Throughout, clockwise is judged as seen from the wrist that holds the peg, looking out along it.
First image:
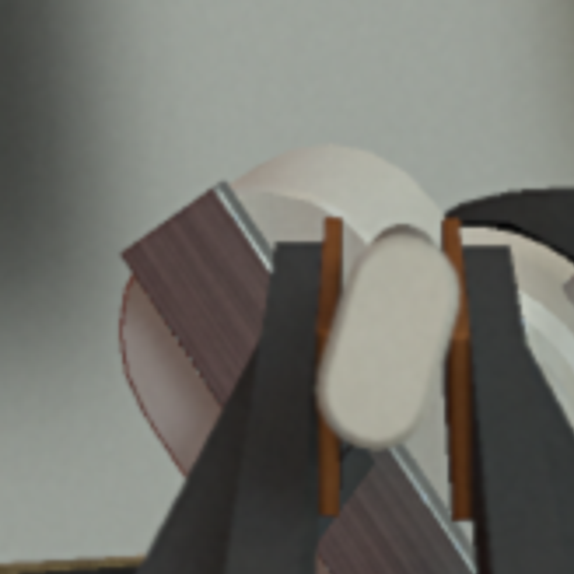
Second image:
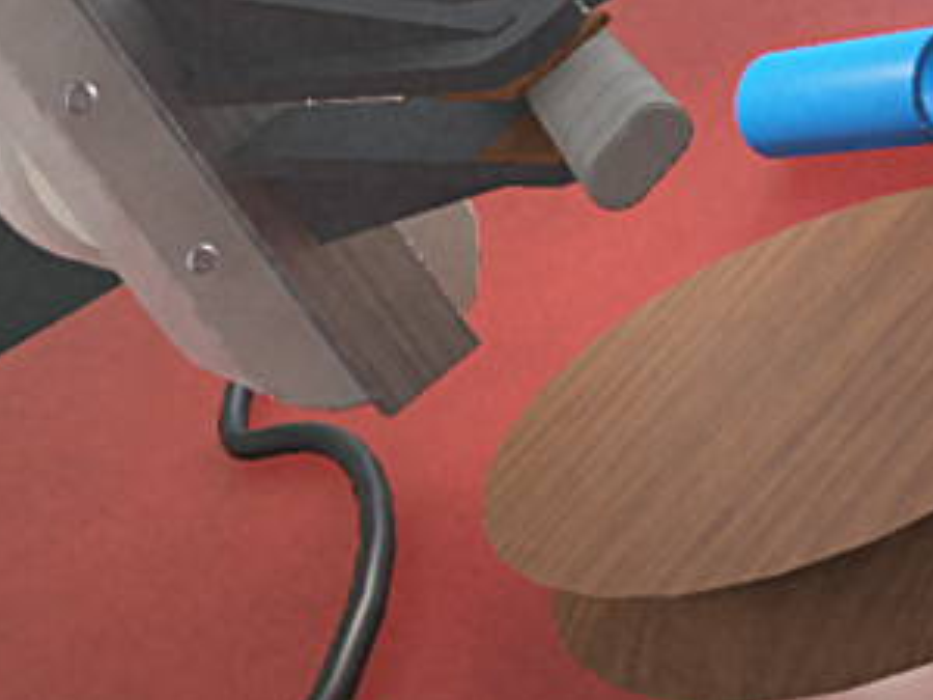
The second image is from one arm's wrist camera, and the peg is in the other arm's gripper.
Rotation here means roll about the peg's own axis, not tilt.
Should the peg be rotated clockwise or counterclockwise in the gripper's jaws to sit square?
counterclockwise
